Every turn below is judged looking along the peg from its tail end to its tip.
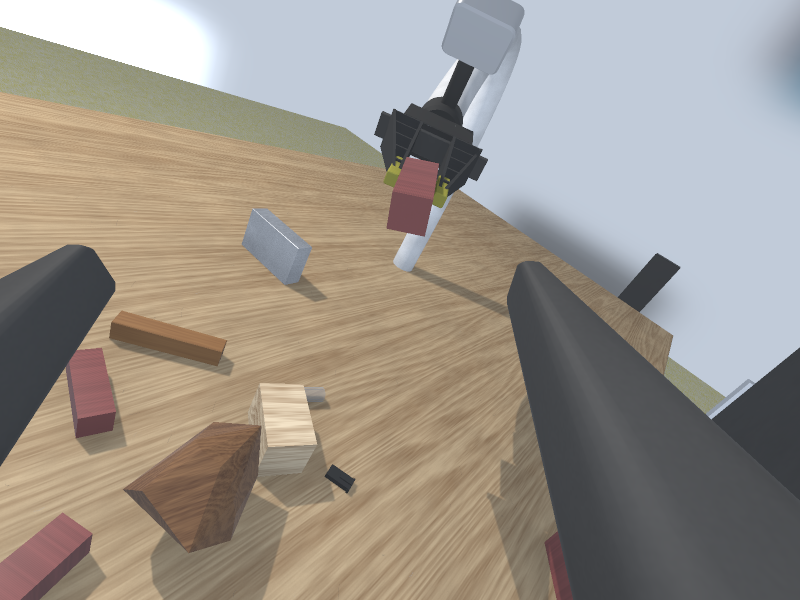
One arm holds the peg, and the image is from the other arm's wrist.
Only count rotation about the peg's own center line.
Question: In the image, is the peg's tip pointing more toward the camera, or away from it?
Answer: Toward
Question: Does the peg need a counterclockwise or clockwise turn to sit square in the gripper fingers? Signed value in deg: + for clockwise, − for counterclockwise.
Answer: -12
